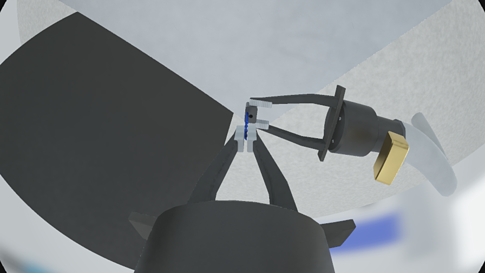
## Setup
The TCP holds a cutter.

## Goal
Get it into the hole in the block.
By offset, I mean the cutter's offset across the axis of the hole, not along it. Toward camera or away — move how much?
3.9 mm away from the camera.
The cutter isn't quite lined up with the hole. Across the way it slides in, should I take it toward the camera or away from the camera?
away
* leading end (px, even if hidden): (247, 113)
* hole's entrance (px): (250, 116)
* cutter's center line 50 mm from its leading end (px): (246, 132)
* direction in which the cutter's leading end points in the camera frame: [0.04, -0.51, 0.86]
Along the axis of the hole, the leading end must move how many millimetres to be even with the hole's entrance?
Hard to tell at this size: about 0 to 15 mm. A closer look would help.
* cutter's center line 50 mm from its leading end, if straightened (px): (246, 130)
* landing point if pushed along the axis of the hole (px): (247, 113)
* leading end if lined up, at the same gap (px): (250, 116)
